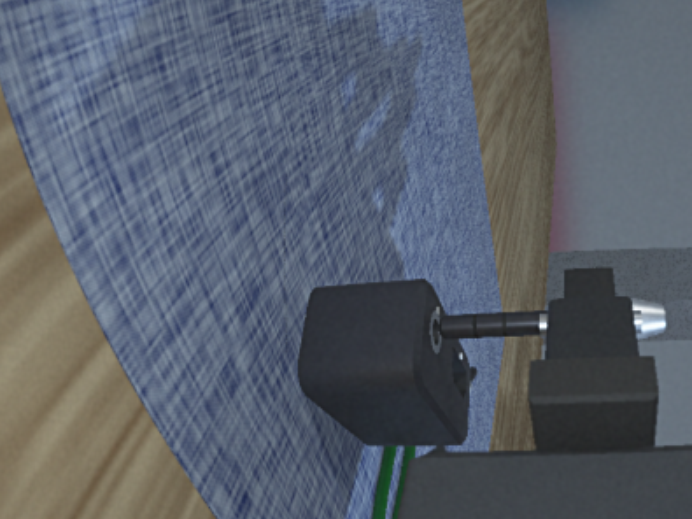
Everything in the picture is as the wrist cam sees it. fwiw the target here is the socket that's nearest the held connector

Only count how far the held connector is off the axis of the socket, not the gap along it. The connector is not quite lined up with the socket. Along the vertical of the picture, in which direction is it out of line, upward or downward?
Upward
